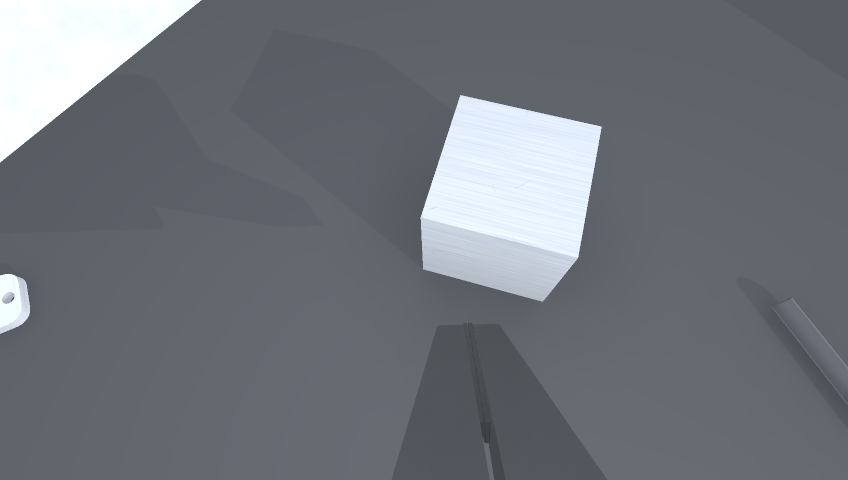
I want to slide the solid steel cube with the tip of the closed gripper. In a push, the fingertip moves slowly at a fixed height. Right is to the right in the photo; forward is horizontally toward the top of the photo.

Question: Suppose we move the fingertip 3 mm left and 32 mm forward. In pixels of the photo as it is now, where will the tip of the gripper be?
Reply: [454, 219]

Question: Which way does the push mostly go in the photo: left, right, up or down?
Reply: up

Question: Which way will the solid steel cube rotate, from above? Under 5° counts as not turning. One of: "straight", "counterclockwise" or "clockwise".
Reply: clockwise
